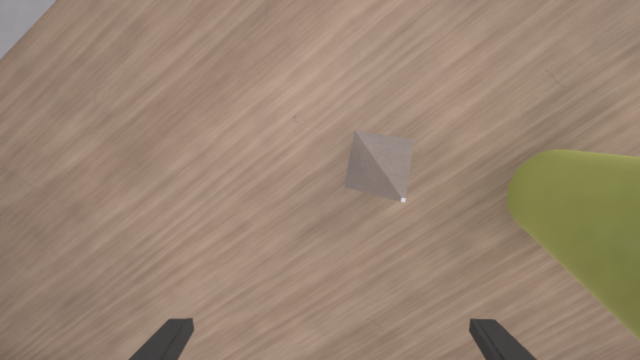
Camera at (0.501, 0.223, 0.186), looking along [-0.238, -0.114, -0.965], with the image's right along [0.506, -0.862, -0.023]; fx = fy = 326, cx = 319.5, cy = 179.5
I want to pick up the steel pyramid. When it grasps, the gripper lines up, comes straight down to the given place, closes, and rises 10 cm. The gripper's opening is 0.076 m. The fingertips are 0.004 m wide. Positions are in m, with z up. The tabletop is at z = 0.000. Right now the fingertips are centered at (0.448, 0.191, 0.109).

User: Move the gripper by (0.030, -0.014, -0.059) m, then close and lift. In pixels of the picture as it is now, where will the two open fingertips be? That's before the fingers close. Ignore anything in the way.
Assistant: (306, 195) and (481, 193)

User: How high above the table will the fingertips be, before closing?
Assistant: 0.050 m

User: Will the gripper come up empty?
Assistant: No

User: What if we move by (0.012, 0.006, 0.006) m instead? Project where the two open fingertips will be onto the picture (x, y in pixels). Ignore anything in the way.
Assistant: (183, 294) and (489, 294)

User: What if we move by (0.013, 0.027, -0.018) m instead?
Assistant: (155, 217) and (399, 215)
